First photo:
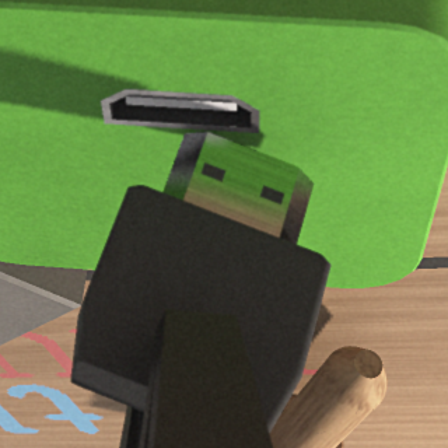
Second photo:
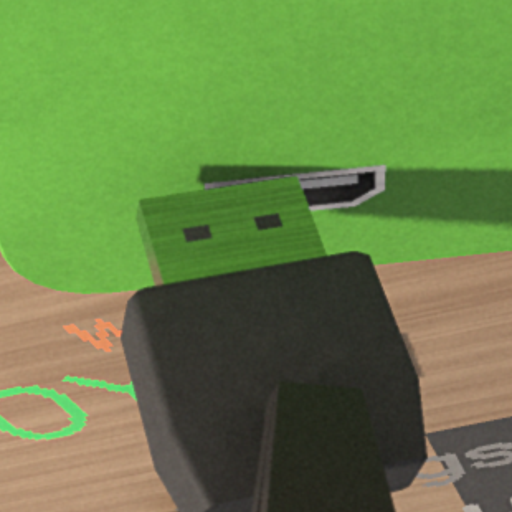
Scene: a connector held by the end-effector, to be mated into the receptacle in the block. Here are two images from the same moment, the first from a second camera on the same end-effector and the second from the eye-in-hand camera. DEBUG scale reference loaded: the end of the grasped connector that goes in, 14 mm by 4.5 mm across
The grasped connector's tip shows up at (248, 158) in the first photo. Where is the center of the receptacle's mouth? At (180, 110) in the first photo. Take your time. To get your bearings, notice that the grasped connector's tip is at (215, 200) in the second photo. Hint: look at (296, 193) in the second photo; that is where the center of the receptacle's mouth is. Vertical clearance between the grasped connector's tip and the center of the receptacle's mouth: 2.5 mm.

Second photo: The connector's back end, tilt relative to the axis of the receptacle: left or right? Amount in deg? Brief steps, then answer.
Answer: Tip at (215, 200)
10 mm back along its center line: (248, 301)
If it were straight, that would be at (222, 305)
The difference has a component of 25.6 px right
At about 12.31 px/mm, that's 25.6 / 12.31 = 2.1 mm
Its back end leans asin(2.1 / 10) = 12° that way, so its tip points left
Answer: Right, 12°
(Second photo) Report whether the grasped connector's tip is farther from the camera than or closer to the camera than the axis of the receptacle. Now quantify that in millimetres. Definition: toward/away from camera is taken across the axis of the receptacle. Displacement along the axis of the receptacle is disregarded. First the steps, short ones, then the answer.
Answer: The second photo: tip at (215, 200), receptacle at (296, 193)
The first photo: tip at (248, 158), receptacle at (180, 110)
Let g be the gap along the axis, d the offset away from the second photo's camera, and s the offset to the right in the second photo
s ≈ -7.1 mm
In the second photo it looks -0.2 mm out along the axis: 0.85 g + 0.52 d + 0.02 s = -0.2
In the first photo it looks 4.0 mm out along the axis: 0.83 g - 0.55 d + 0.05 s = 4.0
Solving: g = 2.5 mm, d = -4.2 mm
Answer: Closer, 4.2 mm
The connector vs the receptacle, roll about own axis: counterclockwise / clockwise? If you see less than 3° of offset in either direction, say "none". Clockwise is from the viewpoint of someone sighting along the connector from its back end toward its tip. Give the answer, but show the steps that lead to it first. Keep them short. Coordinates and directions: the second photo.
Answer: Across its tip, its midline runs from (135, 212) to (291, 188)
Matched to the receptacle, that would run from (135, 223) to (293, 177)
So it's rolled about 14° clockwise
Answer: Clockwise
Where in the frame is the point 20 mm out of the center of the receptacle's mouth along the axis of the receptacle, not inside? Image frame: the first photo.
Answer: (158, 294)
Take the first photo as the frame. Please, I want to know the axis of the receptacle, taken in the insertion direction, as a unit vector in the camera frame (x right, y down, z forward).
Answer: [0.10, -0.79, 0.61]
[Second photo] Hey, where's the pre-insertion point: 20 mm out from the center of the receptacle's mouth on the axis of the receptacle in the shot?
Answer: (320, 404)
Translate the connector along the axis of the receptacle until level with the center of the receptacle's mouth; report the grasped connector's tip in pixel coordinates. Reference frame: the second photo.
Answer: (213, 175)
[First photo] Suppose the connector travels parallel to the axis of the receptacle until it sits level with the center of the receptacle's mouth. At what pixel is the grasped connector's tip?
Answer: (250, 137)
